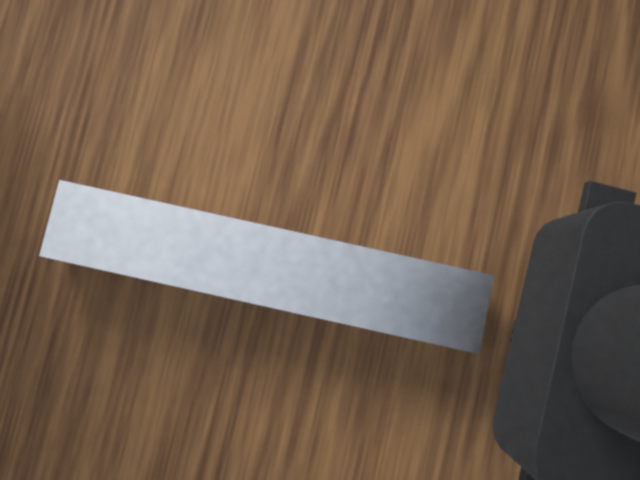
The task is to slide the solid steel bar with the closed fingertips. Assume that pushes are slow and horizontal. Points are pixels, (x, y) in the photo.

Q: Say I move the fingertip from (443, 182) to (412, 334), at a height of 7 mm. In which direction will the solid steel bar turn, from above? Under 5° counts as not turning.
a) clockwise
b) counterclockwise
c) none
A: a
